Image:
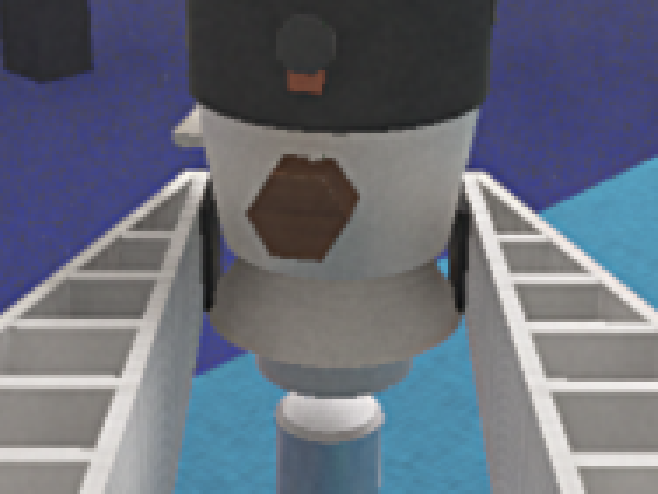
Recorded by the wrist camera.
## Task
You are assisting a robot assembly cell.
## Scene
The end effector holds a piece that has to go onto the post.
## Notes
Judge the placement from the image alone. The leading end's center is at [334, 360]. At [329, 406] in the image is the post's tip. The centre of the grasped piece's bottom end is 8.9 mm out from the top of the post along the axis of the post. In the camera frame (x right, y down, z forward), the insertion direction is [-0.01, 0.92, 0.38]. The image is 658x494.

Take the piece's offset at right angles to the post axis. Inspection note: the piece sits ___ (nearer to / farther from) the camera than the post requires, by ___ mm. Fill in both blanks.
Nearer to, 1.7 mm
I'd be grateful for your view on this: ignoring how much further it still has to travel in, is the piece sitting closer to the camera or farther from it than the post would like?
closer
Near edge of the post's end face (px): [328, 432]
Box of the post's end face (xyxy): [283, 383, 375, 432]
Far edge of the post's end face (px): [329, 383]
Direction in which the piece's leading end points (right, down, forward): [-0.01, 0.93, 0.38]
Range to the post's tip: 19.8 cm
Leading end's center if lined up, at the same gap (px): [329, 354]
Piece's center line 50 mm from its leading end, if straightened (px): [338, 23]
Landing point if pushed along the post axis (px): [333, 413]
